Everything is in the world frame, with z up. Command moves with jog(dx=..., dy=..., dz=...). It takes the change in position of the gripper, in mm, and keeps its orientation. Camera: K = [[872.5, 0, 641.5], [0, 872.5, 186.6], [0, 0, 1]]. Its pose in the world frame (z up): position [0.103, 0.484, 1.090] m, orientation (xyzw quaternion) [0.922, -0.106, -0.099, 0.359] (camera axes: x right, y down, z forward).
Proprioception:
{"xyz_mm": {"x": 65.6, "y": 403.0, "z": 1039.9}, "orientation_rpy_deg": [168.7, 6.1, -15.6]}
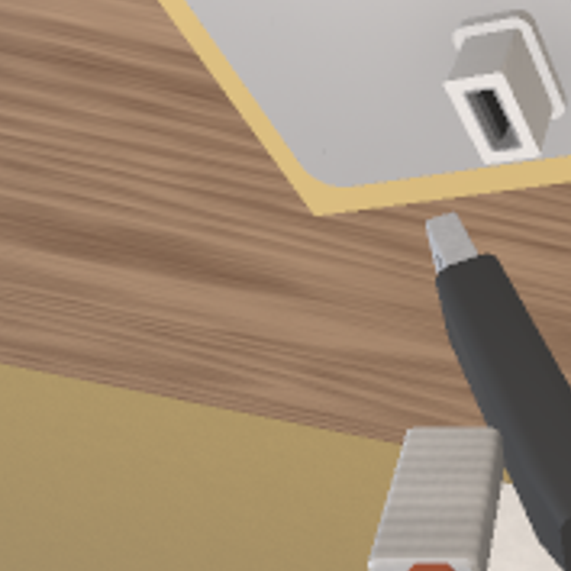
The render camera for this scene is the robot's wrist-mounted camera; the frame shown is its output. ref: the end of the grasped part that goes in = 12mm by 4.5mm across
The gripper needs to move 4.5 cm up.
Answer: jog(dx=0.0, dy=0.0, dz=45.0)
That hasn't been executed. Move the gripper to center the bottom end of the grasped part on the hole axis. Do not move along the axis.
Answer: jog(dx=0.0, dy=0.1, dz=0.0)
